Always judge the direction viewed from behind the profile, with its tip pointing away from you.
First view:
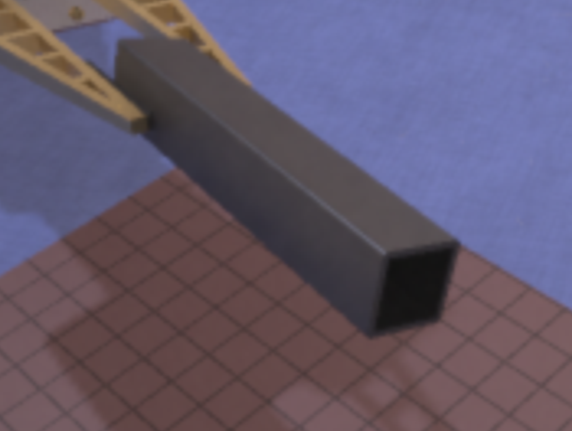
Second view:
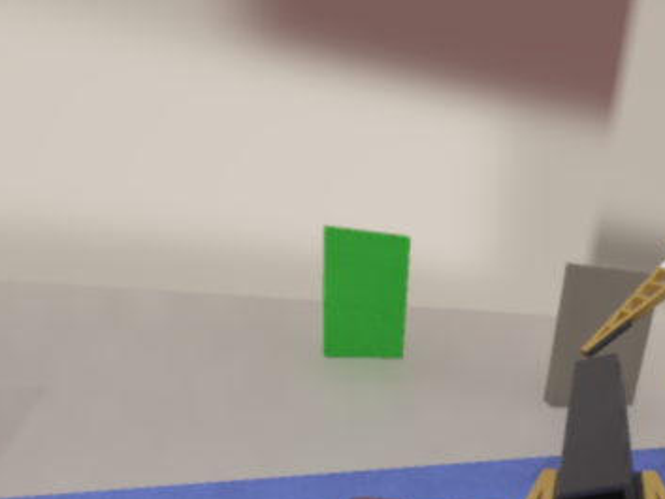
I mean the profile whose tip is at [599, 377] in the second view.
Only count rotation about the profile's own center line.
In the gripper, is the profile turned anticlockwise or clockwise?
anticlockwise
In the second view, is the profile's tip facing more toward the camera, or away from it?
away
